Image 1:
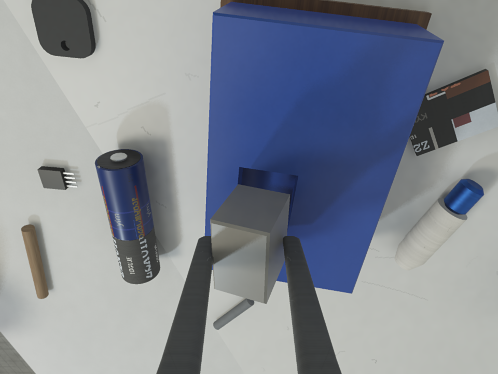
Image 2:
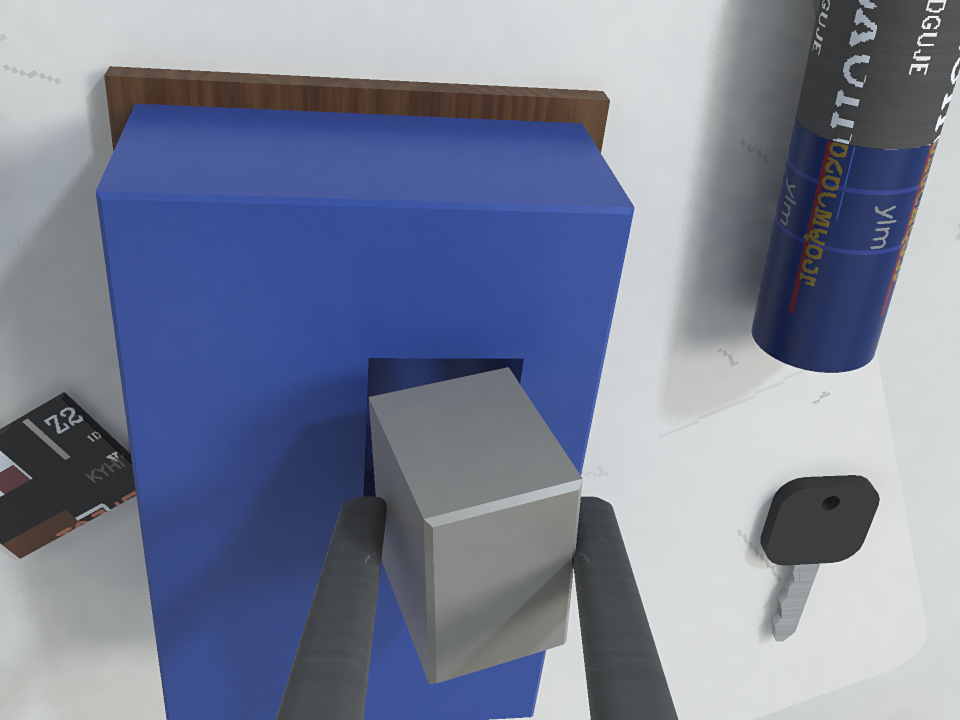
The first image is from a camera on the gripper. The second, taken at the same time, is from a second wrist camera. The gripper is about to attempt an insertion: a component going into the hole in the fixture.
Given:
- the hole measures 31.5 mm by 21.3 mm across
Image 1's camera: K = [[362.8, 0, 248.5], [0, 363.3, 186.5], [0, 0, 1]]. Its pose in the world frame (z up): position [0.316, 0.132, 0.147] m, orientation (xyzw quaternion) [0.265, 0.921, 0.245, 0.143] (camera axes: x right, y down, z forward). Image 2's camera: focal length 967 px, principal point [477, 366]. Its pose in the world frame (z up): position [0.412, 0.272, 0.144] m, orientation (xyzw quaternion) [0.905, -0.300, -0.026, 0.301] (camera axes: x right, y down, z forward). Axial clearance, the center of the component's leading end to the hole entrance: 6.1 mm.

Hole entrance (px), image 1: [263, 207]
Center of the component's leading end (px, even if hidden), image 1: [263, 222]
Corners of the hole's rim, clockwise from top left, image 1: [239, 166], [298, 175], [285, 242], [233, 234]
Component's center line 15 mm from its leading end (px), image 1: [248, 246]
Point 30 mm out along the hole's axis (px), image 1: [253, 262]
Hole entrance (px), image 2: [438, 448]
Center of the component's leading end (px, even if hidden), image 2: [439, 462]
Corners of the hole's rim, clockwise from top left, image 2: [368, 358], [523, 358], [499, 526], [362, 530]
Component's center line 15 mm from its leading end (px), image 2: [477, 537]
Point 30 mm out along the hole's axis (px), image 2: [464, 606]
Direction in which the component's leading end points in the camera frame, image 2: [-0.35, -0.56, 0.75]
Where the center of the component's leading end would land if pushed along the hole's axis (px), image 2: [435, 435]
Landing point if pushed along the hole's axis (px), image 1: [264, 212]

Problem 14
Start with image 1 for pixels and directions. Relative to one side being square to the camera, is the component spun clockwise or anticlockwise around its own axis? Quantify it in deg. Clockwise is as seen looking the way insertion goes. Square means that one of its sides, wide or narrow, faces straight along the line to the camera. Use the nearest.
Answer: Anticlockwise, 22°

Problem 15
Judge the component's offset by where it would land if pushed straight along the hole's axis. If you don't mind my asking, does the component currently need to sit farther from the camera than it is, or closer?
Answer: closer

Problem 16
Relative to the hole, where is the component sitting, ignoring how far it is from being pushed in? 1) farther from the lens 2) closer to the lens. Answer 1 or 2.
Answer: 1

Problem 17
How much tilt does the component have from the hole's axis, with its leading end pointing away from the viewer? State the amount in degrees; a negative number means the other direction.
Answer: 0

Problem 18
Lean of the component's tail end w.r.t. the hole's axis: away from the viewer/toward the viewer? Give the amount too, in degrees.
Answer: 0°

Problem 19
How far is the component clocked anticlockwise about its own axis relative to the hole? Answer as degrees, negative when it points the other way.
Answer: 5

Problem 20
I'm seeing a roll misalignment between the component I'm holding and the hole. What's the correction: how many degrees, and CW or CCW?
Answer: 5° CW

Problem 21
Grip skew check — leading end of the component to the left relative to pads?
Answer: No

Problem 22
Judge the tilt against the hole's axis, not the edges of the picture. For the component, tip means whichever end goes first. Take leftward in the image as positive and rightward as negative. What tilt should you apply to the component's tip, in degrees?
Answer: 13°

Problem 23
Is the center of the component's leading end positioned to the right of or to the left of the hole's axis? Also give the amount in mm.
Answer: Right, 0.7 mm

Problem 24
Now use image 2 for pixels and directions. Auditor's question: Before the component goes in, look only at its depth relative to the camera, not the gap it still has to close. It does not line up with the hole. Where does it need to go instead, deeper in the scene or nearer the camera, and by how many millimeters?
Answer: Deeper in the scene, 2.6 mm

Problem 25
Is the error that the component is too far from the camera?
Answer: No
